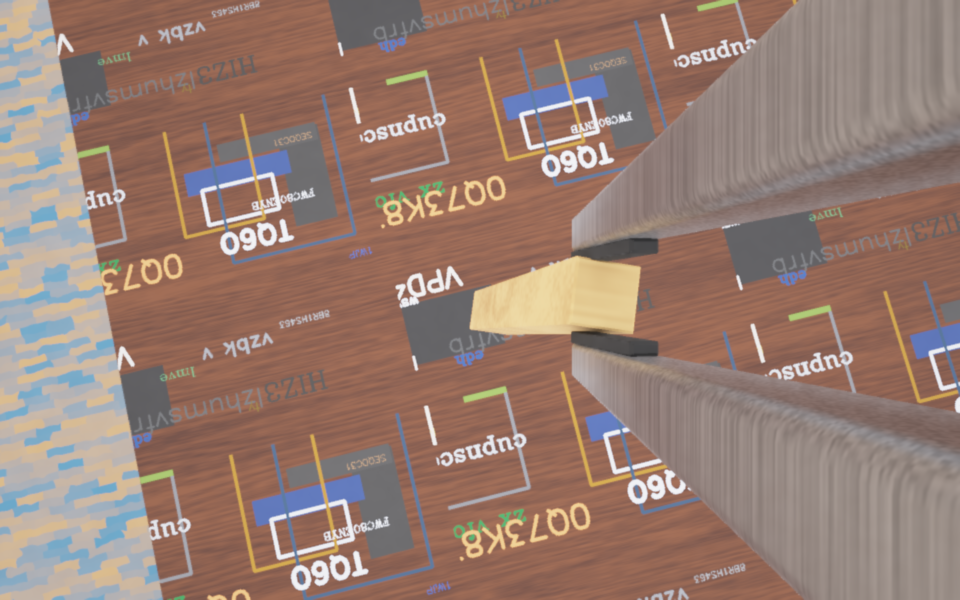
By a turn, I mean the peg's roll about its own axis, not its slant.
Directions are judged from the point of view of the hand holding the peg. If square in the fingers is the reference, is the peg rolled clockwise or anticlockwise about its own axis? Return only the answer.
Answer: clockwise
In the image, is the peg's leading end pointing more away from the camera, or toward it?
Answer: away
